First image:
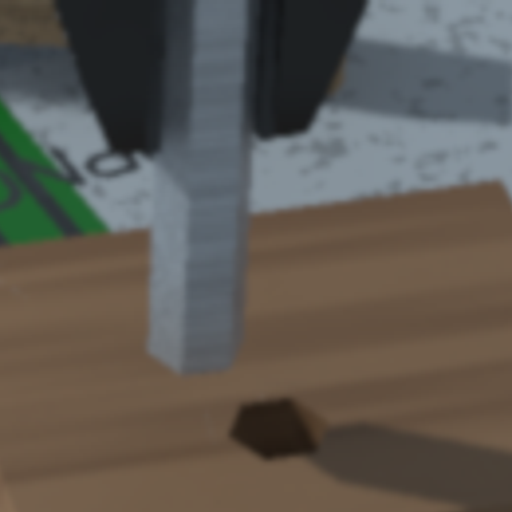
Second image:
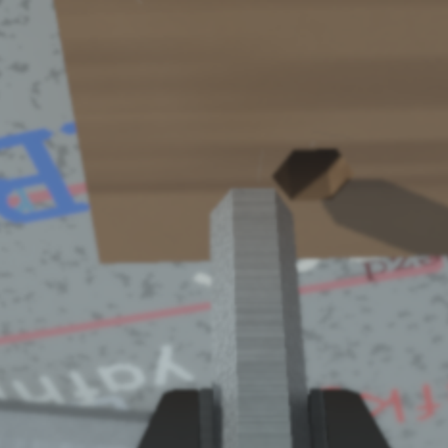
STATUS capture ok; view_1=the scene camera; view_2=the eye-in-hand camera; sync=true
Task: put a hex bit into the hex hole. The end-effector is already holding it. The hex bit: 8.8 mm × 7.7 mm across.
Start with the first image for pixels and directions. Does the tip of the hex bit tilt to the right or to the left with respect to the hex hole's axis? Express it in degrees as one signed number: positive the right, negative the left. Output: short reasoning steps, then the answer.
Tip at (195,350)
30 mm back along its center line: (207,76)
If it were straight, that would be at (207,76)
The difference has a component of 0.0 px to the left
At about 11.63 px/mm, that's 0.0 / 11.63 = 0.0 mm
Its back end leans asin(0.0 / 30) = 0° that way
So: 0

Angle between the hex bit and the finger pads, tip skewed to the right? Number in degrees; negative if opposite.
0

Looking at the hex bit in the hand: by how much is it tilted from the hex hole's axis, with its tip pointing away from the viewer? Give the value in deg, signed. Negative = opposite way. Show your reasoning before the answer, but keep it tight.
If it were straight, the hex bit would be seen about 52° from end-on
It's seen about 52° from end-on
Its back end leans 52 - 52 = 0°
So: 0

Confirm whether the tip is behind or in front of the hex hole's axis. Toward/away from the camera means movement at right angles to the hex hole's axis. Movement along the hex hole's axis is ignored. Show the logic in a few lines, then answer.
The first image: tip at (195,350), hex hole at (278,428)
The second image: tip at (251,210), hex hole at (313,175)
Let g be the gap along the axis, d the offset away from the first image's camera, and s the offset to the right in the first image
s ≈ -7.8 mm
In the first image it looks 6.6 mm out along the axis: 0.77 g + 0.63 d + 0.01 s = 6.6
In the second image it looks 3.0 mm out along the axis: 0.71 g - 0.65 d + 0.29 s = 3.0
Solving: g = 8.1 mm, d = 0.7 mm
So: behind
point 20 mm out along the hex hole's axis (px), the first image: (288,253)
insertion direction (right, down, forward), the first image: [-0.04, 0.70, 0.71]
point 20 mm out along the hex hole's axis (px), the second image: (327,314)
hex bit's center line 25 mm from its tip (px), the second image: (260,410)
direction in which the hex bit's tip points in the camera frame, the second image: [0.00, -0.76, 0.65]
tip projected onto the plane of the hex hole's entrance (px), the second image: (249,158)
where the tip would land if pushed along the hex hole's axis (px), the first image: (192,420)

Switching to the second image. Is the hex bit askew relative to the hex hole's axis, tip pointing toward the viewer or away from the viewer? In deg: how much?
0°

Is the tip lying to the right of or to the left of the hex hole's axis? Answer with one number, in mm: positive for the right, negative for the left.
-7.0

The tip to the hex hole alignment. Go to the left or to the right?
right
